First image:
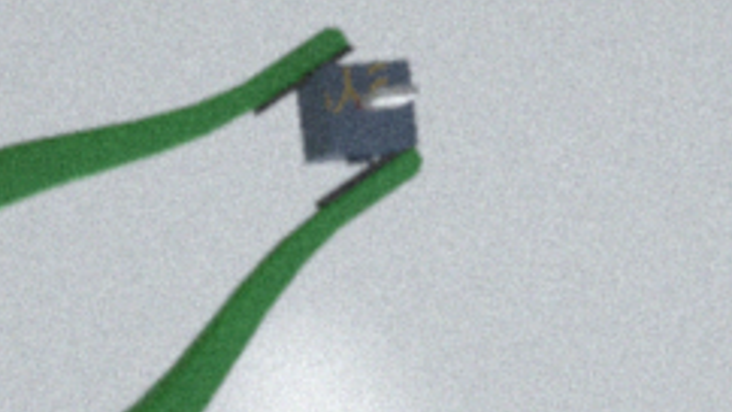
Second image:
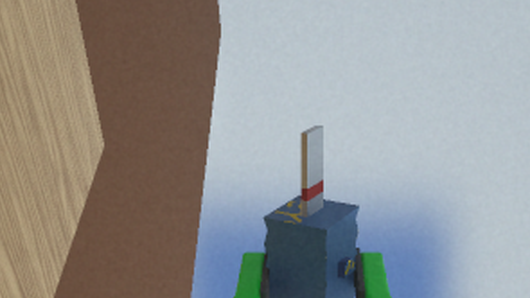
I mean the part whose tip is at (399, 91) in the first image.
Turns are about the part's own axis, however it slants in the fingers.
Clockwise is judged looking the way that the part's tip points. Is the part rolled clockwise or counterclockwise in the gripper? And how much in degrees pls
Counterclockwise, 28°
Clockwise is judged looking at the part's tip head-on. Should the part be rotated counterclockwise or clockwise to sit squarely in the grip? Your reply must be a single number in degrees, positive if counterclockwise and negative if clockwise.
28
